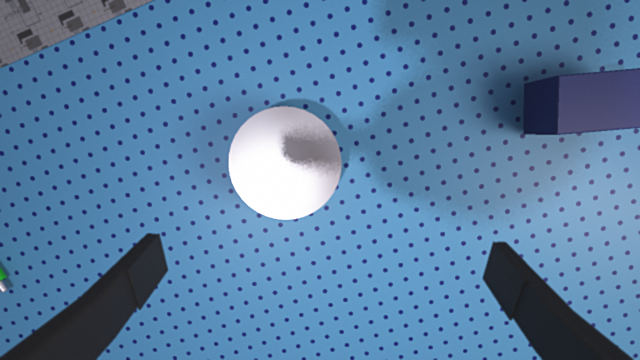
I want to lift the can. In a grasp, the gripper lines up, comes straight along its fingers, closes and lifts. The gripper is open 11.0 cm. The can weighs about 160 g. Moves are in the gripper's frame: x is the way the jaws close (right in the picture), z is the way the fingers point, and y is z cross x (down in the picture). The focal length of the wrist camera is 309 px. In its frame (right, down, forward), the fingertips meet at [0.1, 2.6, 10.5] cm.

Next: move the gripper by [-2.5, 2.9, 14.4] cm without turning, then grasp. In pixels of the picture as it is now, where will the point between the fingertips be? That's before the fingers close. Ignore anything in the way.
[294, 171]

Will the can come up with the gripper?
Yes

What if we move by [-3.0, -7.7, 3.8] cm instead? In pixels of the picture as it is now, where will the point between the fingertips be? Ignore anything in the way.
[242, 8]

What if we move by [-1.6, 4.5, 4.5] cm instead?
[293, 271]

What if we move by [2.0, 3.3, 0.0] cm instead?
[375, 326]
